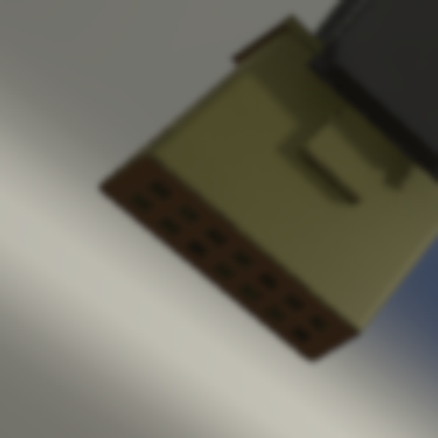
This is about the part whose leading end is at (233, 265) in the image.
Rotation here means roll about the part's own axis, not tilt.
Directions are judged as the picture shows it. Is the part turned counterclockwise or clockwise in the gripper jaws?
clockwise
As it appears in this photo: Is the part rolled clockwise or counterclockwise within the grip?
clockwise
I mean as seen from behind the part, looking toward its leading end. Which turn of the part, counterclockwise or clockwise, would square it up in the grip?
clockwise
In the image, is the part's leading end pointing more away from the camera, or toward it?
toward
